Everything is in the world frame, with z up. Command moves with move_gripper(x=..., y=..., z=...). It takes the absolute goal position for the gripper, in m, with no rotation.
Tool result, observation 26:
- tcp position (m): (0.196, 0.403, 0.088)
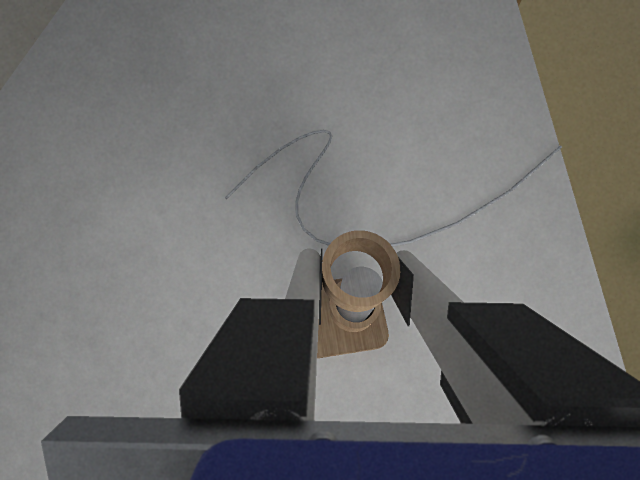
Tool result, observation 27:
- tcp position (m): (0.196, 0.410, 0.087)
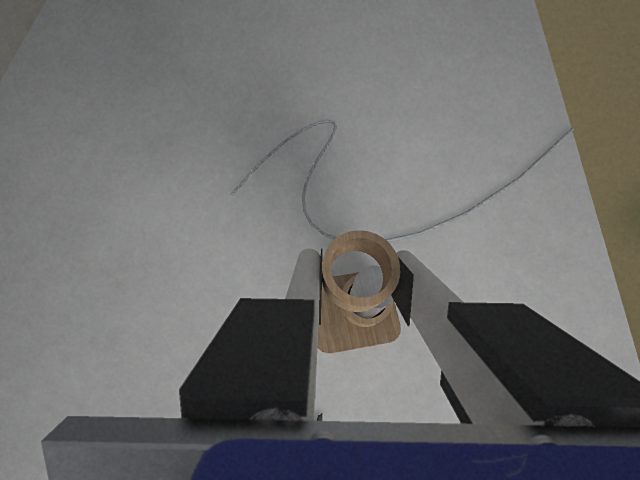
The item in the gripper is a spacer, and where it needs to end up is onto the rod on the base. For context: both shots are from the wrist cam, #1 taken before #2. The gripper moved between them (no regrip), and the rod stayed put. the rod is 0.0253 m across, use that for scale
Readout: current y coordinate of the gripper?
0.410
